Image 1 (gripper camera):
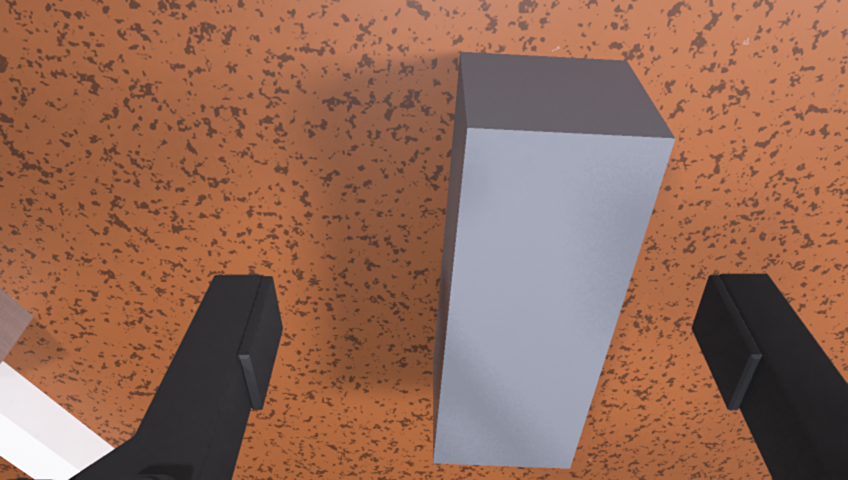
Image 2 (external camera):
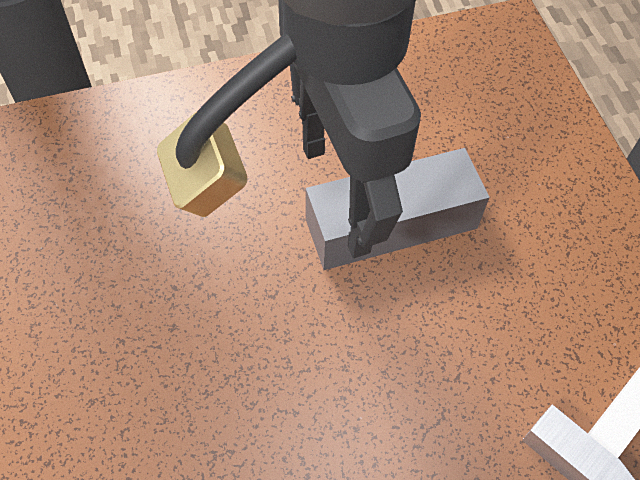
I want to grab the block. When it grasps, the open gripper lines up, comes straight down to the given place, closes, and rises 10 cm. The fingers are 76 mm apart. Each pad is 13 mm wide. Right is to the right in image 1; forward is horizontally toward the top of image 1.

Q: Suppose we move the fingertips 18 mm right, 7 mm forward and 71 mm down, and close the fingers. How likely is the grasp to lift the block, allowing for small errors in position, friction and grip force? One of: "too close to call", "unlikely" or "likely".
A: too close to call

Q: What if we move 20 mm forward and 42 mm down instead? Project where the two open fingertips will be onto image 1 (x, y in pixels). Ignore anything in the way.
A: (302, 98) and (658, 96)

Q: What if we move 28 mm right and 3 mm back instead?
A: (432, 315) and (847, 314)

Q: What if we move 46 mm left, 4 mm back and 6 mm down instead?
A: (49, 295) and (443, 294)

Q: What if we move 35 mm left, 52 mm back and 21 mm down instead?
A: (183, 396) and (479, 396)
